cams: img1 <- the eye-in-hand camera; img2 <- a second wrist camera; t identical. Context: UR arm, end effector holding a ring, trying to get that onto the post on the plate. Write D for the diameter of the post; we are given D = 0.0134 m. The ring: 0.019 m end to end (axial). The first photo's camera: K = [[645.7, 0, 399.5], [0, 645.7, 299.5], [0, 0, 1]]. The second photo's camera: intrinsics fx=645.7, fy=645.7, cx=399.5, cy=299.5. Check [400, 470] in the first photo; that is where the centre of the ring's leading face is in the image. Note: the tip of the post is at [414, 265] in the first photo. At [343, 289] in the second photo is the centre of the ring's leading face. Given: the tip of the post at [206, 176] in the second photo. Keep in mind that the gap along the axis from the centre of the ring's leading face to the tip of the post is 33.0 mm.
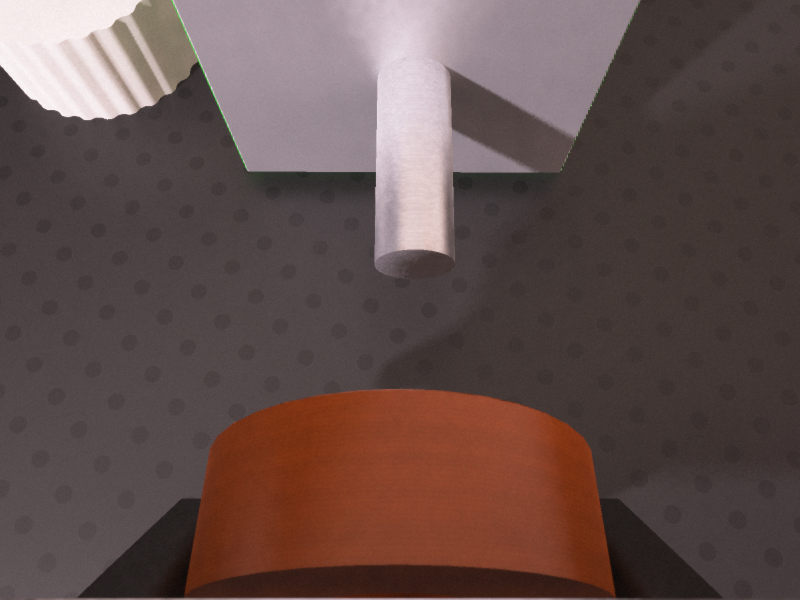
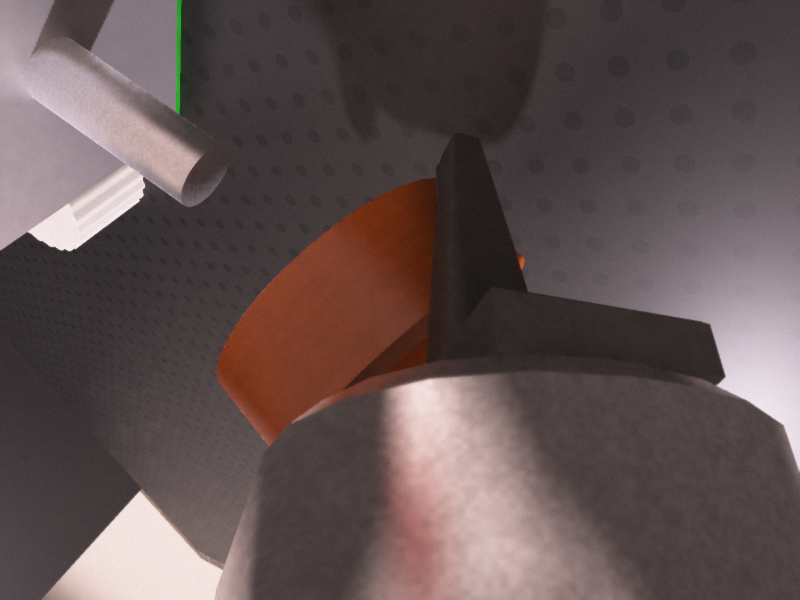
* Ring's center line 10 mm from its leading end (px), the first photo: [400, 540]
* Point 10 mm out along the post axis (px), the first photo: [415, 323]
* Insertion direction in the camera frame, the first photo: [0.00, -0.95, 0.32]
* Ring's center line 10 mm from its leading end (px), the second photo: [378, 329]
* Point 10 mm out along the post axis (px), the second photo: [249, 206]
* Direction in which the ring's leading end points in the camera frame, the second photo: [-0.65, -0.72, 0.23]
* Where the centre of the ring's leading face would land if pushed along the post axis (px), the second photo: [200, 188]
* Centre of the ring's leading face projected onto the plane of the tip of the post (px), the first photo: [401, 261]
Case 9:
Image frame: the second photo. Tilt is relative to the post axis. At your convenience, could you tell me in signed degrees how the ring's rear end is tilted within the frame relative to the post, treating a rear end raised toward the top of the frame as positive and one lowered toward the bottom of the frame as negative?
-13°
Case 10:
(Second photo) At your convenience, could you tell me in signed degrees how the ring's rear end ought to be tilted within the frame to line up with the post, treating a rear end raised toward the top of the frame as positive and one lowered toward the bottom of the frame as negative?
+13°
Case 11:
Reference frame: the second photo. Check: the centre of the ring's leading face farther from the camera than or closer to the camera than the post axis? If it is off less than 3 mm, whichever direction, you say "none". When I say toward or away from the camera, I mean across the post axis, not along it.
none
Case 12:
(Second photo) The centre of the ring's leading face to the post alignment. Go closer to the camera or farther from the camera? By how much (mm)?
1.1 mm closer
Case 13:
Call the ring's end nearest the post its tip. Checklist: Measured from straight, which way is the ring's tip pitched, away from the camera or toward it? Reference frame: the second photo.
The tip is pitched 9° away from the camera.
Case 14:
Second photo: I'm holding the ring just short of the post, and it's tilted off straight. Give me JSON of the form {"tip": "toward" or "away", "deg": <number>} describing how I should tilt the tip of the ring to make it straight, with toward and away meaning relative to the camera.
{"tip": "toward", "deg": 9}
